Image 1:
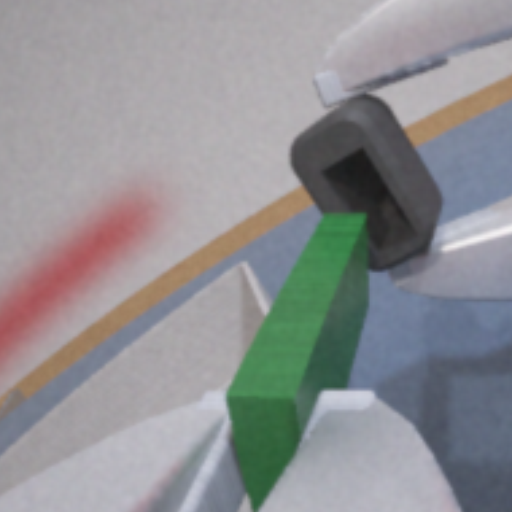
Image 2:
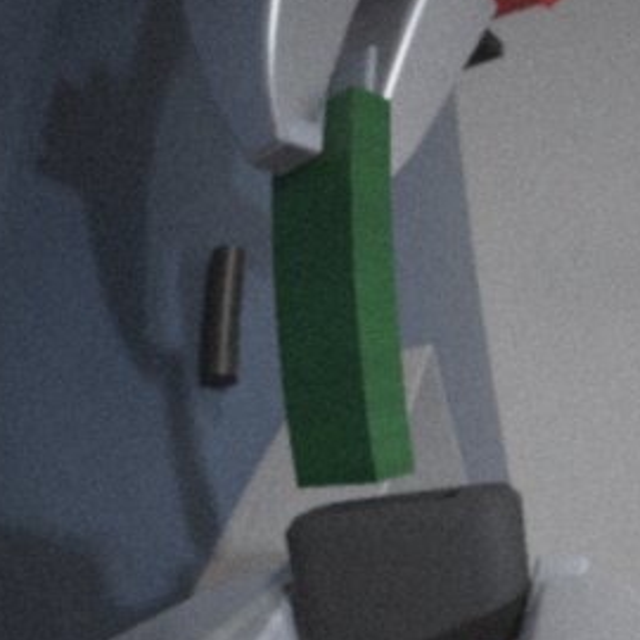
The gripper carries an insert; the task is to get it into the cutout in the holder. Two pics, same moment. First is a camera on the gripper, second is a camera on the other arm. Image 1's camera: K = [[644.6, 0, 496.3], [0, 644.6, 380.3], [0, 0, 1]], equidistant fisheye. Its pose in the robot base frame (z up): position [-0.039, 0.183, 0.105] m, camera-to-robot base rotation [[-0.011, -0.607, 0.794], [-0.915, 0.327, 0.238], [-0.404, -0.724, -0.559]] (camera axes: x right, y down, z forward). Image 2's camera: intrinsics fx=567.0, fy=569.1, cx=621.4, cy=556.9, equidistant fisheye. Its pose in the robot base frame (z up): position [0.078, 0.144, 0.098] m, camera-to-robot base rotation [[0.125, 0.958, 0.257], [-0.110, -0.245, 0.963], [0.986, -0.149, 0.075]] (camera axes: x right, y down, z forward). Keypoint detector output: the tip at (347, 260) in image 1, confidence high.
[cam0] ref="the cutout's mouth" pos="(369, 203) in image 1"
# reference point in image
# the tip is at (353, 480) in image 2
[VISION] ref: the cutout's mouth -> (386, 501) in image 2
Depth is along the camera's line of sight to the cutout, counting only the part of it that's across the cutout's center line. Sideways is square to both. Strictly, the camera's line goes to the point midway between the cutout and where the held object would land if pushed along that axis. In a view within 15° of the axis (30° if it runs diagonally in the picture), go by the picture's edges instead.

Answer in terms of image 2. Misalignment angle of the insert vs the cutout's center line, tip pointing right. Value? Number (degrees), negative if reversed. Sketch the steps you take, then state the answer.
Tip at (353, 480)
50 mm back along its center line: (328, 190)
If it were straight, that would be at (338, 194)
The difference has a component of 9.5 px left
At about 5.79 px/mm, that's 9.5 / 5.79 = 1.6 mm
Its rear end leans asin(1.6 / 50) = 2° that way, so its tip points right
Final answer: +2
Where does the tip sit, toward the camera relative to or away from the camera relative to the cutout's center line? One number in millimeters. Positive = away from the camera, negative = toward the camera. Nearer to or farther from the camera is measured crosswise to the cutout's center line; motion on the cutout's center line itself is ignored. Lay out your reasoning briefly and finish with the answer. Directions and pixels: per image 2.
Image 2: tip at (353, 480), cutout at (386, 501)
Image 1: tip at (347, 260), cutout at (369, 203)
Let g be the gap along the axis, d the offset away from image 2's camera, and s the offset to the right in image 2
s ≈ -4.7 mm
In image 2 it looks 4.3 mm out along the axis: 0.99 g + 0.11 d = 4.3
In image 1 it looks 12.8 mm out along the axis: 0.37 g + 0.91 d - 0.21 s = 12.8
Solving: g = 3.0 mm, d = 11.7 mm
Final answer: +11.7
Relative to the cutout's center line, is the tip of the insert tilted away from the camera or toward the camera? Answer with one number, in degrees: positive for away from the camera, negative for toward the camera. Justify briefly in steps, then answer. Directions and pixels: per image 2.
Tip at (353, 480)
50 mm back along its center line: (328, 190)
If it were straight, that would be at (338, 194)
The difference has a component of 5.4 px toward the camera
At about 2.29 px/mm, that's 5.4 / 2.29 = 2.4 mm
Its rear end leans asin(2.4 / 50) = 3° that way, so its tip points away from the camera
Final answer: +3
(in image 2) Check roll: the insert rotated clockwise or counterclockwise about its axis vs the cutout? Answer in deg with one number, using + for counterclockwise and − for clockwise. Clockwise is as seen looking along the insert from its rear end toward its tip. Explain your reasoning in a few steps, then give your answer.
Across its tip, its midline runs from (334, 486) to (371, 474)
Matched to the cutout, that would run from (346, 485) to (360, 476)
So it's rolled about 31° clockwise
Final answer: -31
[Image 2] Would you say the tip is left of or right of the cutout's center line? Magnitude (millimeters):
left, 4.7 mm
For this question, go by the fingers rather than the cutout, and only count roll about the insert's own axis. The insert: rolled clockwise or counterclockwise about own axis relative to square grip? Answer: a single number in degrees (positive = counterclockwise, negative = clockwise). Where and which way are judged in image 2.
-5
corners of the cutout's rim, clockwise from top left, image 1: (319, 171), (362, 146), (418, 235), (376, 257)
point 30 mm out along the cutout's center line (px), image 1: (335, 261)
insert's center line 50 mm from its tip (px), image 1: (294, 396)
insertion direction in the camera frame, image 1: [0.01, -0.56, 0.83]
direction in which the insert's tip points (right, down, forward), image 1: [-0.04, -0.56, 0.83]
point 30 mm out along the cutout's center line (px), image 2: (368, 300)
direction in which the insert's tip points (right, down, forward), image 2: [0.08, 0.95, 0.31]
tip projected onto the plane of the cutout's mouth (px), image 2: (355, 498)
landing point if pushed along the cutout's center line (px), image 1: (350, 254)
